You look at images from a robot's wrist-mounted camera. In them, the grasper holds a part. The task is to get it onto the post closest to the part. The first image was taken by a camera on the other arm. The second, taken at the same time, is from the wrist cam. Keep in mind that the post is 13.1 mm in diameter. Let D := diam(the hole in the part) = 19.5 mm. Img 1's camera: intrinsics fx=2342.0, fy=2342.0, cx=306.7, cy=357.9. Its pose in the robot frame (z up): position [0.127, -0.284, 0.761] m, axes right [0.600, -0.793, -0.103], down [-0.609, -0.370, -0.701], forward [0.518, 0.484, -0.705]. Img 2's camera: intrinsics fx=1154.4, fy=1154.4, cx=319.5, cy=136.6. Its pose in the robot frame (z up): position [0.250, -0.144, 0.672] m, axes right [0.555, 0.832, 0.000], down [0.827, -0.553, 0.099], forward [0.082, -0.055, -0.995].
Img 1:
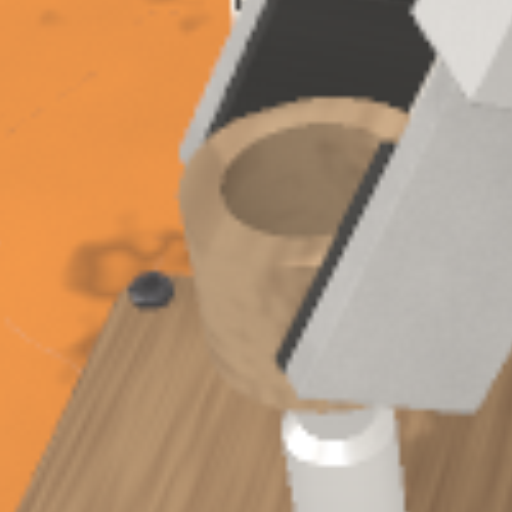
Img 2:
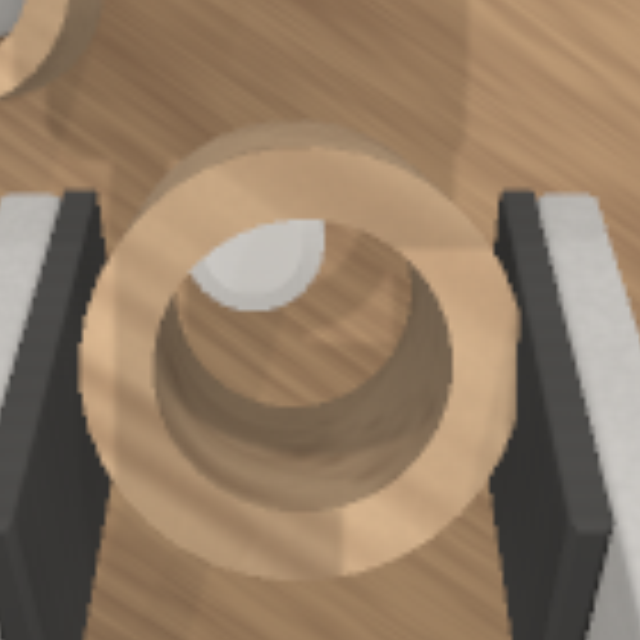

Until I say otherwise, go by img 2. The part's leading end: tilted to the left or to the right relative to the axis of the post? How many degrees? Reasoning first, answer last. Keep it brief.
Leading end at (294, 292)
20 mm back along its center line: (303, 363)
If it were straight, that would be at (287, 363)
The difference has a component of 16.0 px to the right
At about 15.2 px/mm, that's 16.0 / 15.2 = 1.1 mm
Its tail end leans asin(1.1 / 20) = 3° that way, so its leading end points to the left
So: Left, 3 deg
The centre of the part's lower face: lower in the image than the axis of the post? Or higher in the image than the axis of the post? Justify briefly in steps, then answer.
Leading end at (294, 292), post at (252, 246)
Gap along the axis ≈ 9.3 mm
Pushed straight on, it lands at (296, 268)
Its miss has a component of 22.4 px toward the bottom of the picture
Scale that way ≈ 10.83 px/mm
Offset = 22.4 / 10.83 = 2.1 mm
So: Lower
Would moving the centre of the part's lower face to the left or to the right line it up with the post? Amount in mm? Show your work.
Leading end at (294, 292), post at (252, 246)
Gap along the axis ≈ 9.3 mm
Pushed straight on, it lands at (296, 268)
Its miss has a component of 44.0 px to the right
Scale that way ≈ 11.0 px/mm
Offset = 44.0 / 11.0 = 4.0 mm
So: Left, 4.0 mm
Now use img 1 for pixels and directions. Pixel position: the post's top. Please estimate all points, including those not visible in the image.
(336, 411)
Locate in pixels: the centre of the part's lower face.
(334, 325)
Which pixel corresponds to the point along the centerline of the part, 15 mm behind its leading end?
(318, 222)
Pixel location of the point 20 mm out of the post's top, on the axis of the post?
(319, 284)
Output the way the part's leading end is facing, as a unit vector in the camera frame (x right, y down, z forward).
[0.12, 0.73, 0.67]
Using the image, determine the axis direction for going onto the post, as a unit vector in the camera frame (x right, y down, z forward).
[0.10, 0.70, 0.71]
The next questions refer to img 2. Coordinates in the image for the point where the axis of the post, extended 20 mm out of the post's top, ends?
(236, 298)
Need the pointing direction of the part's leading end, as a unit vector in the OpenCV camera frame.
[-0.05, -0.10, 0.99]
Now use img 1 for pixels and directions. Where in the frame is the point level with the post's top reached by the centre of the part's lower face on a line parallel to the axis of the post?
(341, 383)
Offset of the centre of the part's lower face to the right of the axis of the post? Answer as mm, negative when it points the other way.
1.0
